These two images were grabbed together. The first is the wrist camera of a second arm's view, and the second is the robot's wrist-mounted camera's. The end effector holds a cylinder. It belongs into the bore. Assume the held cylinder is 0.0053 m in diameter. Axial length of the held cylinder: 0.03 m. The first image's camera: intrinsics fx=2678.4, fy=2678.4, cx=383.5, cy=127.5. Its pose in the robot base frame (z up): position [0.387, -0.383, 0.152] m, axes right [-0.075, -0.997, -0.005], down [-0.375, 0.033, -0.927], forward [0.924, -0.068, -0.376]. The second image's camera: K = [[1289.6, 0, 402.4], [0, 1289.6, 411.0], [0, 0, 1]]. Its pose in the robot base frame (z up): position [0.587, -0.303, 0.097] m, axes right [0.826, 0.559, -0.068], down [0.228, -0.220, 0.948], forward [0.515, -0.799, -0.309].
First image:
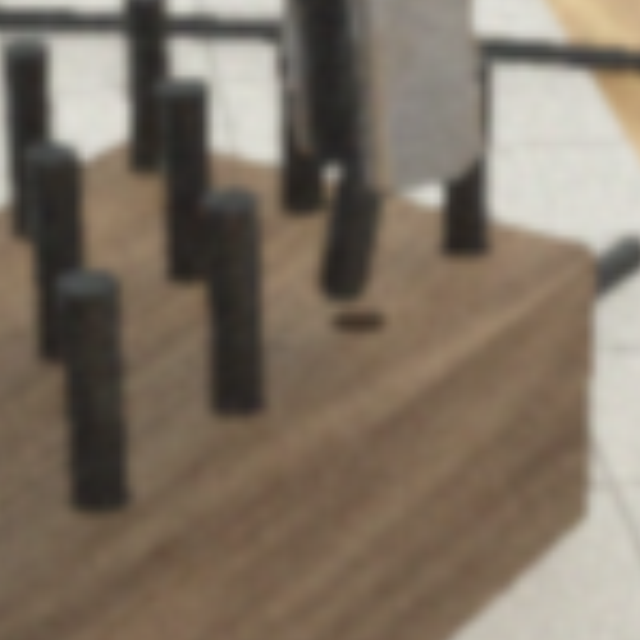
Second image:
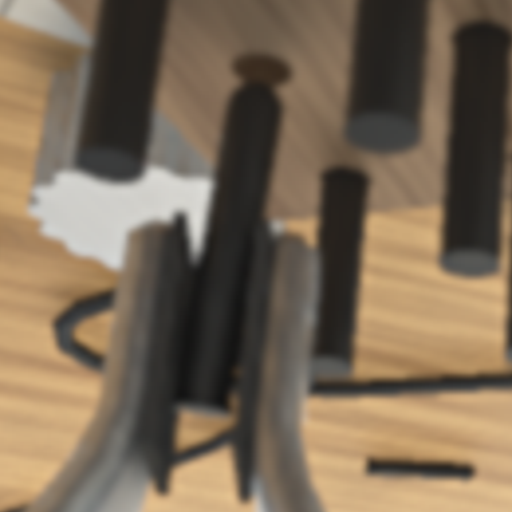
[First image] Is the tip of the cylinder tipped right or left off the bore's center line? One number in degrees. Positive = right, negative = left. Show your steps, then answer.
Tip at (338, 302)
10 mm back along its center line: (355, 211)
If it were straight, that would be at (337, 211)
The difference has a component of 17.9 px right
At about 10.09 px/mm, that's 17.9 / 10.09 = 1.8 mm
Its tail end leans asin(1.8 / 10) = 10° that way, so its tip points left
So: -10
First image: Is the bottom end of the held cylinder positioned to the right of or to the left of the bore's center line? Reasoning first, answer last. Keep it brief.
Tip at (338, 302), bore at (358, 321)
Gap along the axis ≈ 2.7 mm
Pushed straight in, it lands at (339, 326)
Its miss has a component of 19.1 px left
Scale that way ≈ 9.89 px/mm
Offset = 19.1 / 9.89 = 1.9 mm
So: Left
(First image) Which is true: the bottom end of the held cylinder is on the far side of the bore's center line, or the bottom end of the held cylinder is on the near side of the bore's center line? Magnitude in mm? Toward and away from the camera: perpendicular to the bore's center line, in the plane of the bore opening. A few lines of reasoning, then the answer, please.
The first image: tip at (338, 302), bore at (358, 321)
The second image: tip at (260, 83), bore at (262, 70)
Let g be the gap along the axis, d the offset away from the first image's camera, and s the offset to the right in the first image
s ≈ -1.9 mm
In the first image it looks 1.9 mm out along the axis: 0.9 g + 0.44 d = 1.9
In the second image it looks -0.1 mm across the axis (right is positive): 0.88 d - 0.47 s = -0.1
Solving: g = 2.7 mm, d = -1.1 mm
So: Near side, 1.1 mm
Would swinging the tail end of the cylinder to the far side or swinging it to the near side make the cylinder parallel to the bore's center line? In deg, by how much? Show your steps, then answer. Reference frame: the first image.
Tip at (338, 302)
10 mm back along its center line: (355, 211)
If it were straight, that would be at (337, 211)
The difference has a component of 1.1 px to the far side
At about 4.08 px/mm, that's 1.1 / 4.08 = 0.3 mm
Its tail end leans asin(0.3 / 10) = 2° that way, so its tip points to the near side
So: Near side, 2 degrees
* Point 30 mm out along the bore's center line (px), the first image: (355, 43)
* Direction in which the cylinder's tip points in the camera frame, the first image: [-0.17, 0.92, 0.34]
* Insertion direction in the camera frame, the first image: [0.00, 0.93, 0.38]
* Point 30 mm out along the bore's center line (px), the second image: (226, 377)
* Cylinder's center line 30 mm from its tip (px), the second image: (200, 410)
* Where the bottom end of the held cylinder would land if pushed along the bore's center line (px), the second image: (263, 57)
